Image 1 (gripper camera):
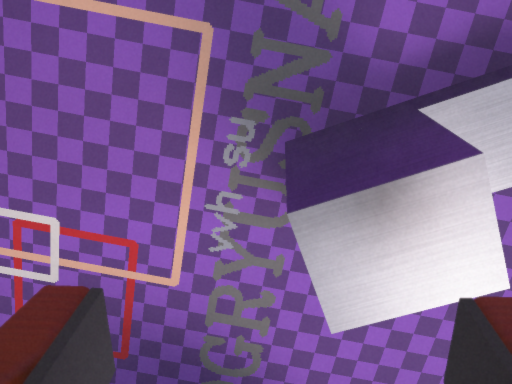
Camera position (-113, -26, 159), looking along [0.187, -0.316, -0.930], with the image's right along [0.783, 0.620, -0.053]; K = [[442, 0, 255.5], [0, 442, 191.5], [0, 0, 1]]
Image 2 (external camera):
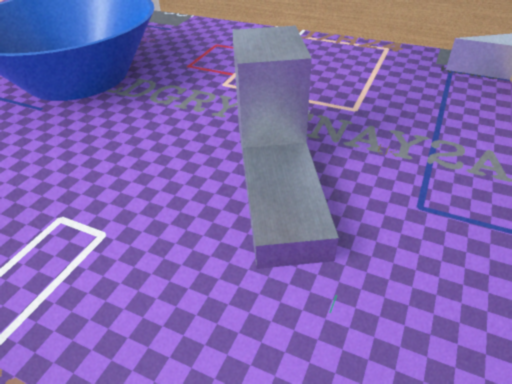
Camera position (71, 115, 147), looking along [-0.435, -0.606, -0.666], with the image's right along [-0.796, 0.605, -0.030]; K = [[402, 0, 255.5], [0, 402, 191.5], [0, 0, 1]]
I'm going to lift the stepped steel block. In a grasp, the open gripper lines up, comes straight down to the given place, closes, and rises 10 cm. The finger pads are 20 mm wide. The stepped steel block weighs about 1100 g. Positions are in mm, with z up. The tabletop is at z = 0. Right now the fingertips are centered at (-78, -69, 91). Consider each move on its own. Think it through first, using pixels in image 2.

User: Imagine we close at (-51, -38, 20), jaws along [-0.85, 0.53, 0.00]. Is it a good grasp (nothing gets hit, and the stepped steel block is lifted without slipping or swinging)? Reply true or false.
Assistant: Open fingertips: (214, 132) and (325, 124)
Their height above the table: 20 mm
Way in: clear.
The fingers overlap it by 45 mm from their tips.
Width at the pads: 35 mm
Once gripped, the pads press on it head-on.
Weight: about 1100 g
Center of mass: (273, 124), 4 mm horizontally from the middle of where it's gripped
The pads can hold that.
Answer: true

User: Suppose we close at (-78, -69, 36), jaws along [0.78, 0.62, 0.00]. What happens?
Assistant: Open fingertips: (261, 95) and (283, 50)
Their height above the table: 36 mm
Way in: a finger hits the stepped steel block at (277, 47).
Answer: A finger hits the stepped steel block on the way in.
